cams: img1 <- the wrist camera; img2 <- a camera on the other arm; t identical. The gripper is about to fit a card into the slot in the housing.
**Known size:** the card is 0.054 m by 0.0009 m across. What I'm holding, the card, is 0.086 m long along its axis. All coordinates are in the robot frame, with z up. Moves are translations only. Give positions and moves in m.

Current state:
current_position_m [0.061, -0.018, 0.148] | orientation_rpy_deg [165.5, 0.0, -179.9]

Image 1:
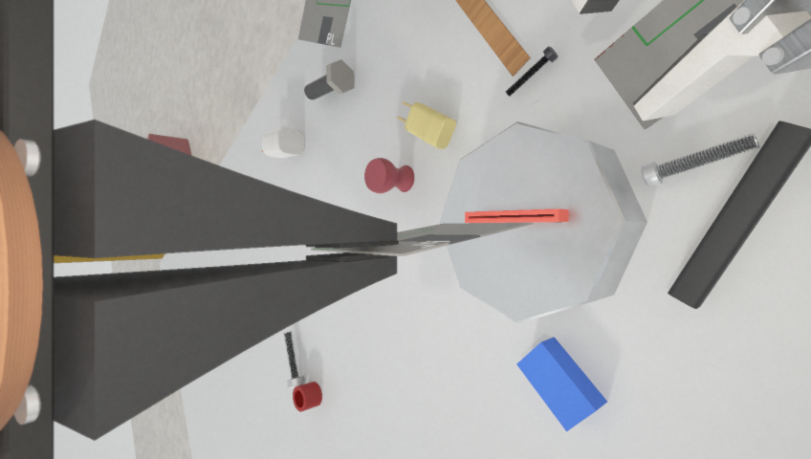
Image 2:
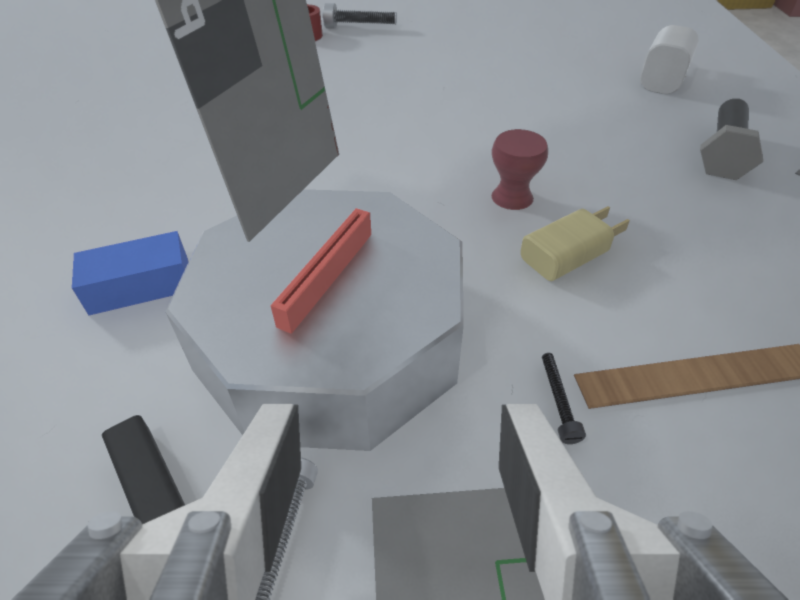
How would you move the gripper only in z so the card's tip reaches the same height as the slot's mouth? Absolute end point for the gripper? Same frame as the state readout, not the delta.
[0.061, -0.018, 0.120]

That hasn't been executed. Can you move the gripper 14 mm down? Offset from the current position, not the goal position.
[0.000, 0.000, -0.014]
